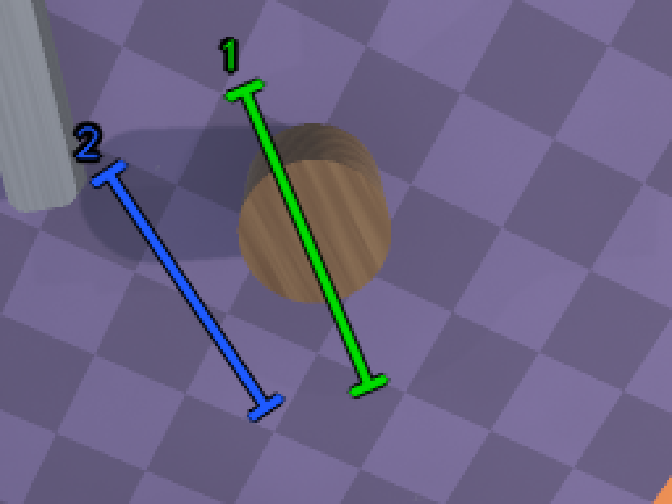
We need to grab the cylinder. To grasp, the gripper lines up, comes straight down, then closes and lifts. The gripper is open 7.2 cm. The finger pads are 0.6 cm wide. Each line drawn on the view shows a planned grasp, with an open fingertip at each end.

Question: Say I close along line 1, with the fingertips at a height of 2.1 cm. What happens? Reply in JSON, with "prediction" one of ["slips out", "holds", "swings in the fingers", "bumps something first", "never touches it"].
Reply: {"prediction": "holds"}
